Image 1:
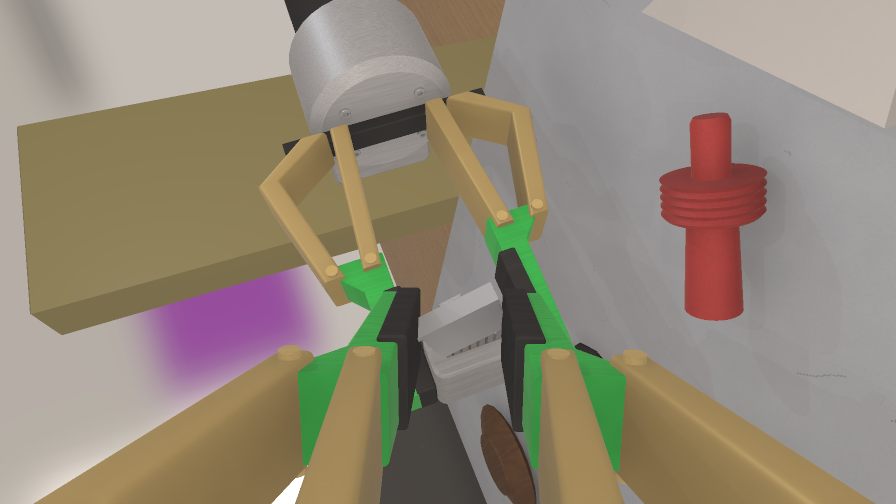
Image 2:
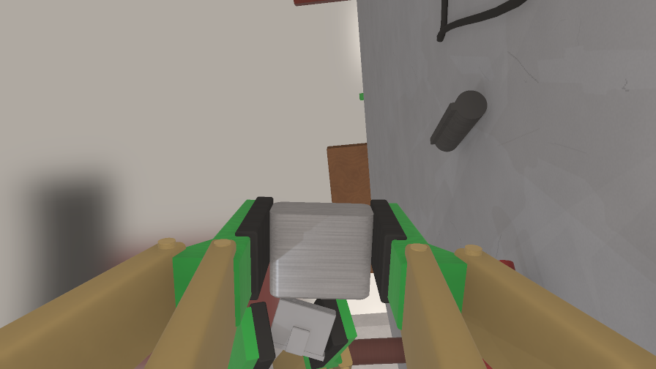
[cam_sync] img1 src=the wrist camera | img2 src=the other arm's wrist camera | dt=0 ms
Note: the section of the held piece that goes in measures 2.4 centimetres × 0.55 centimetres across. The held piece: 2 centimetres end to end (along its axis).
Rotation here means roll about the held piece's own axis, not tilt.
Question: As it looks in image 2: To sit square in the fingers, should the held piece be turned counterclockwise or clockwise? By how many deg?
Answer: counterclockwise, 22°
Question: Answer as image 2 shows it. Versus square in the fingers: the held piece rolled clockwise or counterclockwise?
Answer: clockwise
